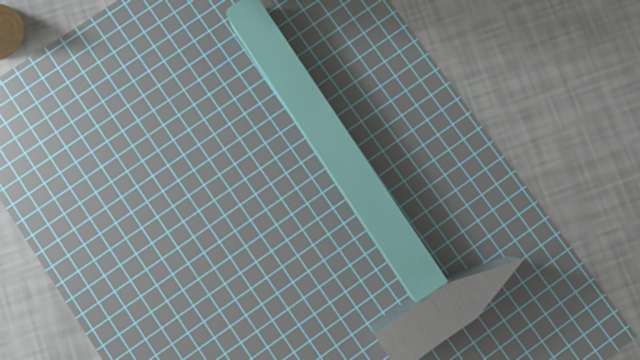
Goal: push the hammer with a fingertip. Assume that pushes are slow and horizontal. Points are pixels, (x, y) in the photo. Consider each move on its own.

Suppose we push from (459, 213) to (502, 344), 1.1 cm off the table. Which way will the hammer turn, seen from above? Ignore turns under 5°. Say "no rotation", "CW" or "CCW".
CW

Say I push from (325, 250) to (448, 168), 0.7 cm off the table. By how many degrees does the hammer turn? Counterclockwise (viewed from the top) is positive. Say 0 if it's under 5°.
-56

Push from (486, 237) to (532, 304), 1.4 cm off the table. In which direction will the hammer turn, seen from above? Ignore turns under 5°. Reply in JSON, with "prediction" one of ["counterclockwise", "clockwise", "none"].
{"prediction": "clockwise"}
